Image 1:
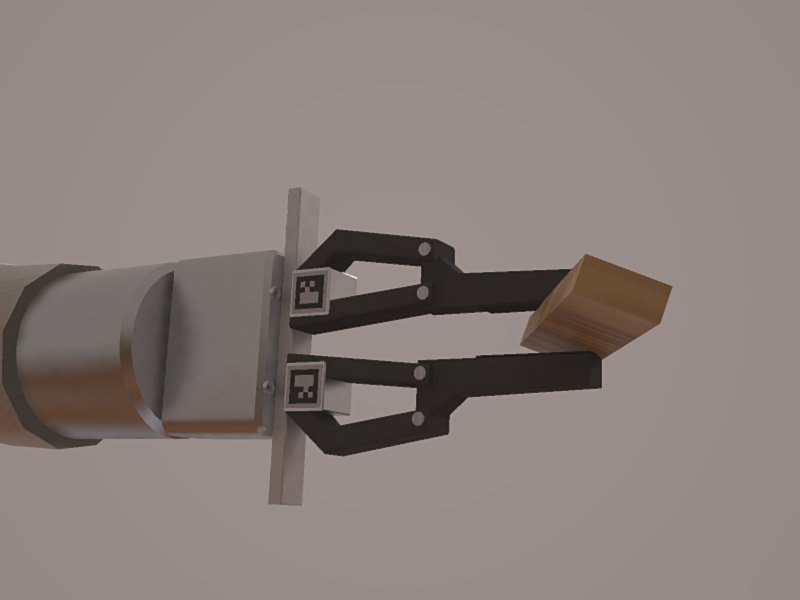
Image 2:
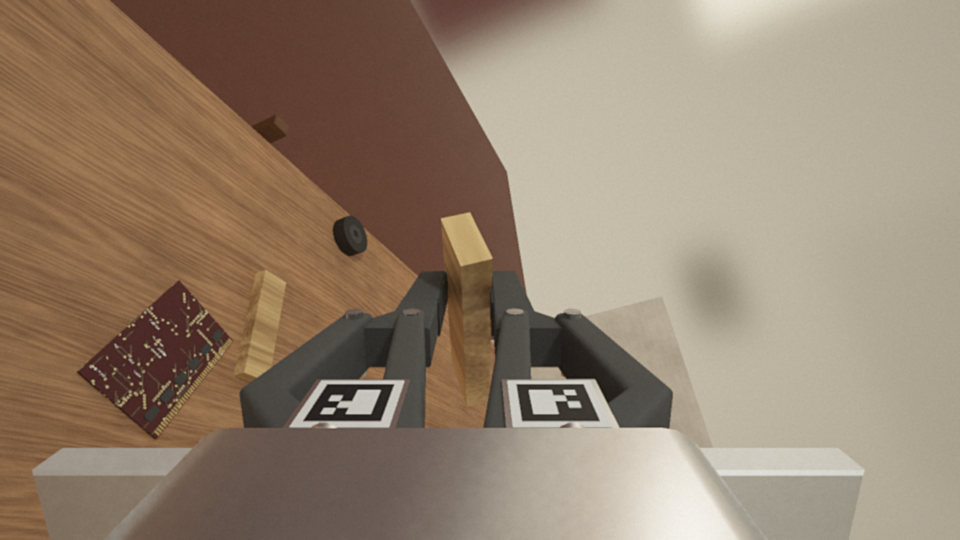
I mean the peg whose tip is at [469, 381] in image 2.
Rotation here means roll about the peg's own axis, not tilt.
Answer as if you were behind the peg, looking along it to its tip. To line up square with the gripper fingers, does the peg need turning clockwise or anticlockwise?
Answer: clockwise
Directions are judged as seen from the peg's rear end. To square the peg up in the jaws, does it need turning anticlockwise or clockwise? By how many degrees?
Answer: clockwise, 18 degrees
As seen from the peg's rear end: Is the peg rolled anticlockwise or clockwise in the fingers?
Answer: anticlockwise
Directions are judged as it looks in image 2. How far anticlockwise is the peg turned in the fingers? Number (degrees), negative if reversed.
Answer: 18
